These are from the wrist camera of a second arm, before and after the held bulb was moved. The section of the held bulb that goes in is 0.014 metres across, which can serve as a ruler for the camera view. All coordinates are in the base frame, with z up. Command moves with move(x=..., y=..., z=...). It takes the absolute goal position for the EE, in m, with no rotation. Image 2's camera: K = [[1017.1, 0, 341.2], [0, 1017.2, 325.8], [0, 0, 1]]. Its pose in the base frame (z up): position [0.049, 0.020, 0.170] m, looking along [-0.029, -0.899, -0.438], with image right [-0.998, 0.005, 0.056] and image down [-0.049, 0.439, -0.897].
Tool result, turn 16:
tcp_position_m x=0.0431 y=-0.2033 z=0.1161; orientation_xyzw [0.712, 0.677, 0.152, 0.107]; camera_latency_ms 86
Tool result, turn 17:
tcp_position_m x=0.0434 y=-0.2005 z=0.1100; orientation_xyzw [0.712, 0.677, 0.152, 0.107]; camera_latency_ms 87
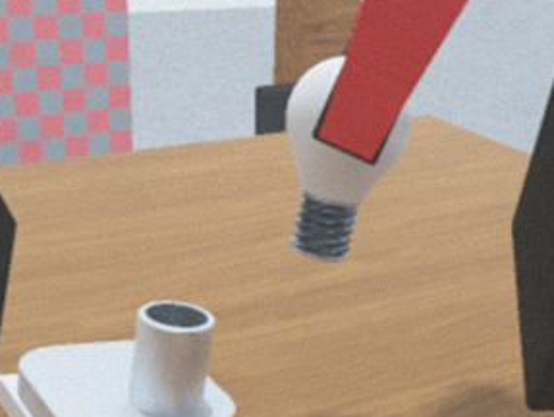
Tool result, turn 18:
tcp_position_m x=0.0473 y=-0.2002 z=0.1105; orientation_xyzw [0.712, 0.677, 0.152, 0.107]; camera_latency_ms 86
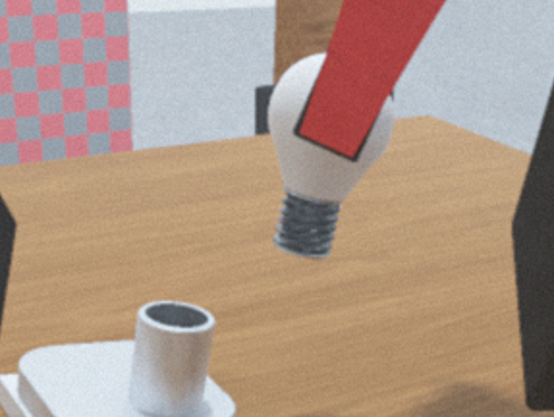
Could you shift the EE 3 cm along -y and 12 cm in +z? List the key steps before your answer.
Now at x=0.0473 y=-0.2002 z=0.1105
Move by x=0.0000 y=-0.0300 z=0.1200
x: 0.0473 + 0.0000 = 0.0473
y: -0.2002 - 0.0300 = -0.2302
z: 0.1105 + 0.1200 = 0.2305
Final answer: move(x=0.0473, y=-0.2302, z=0.2305)
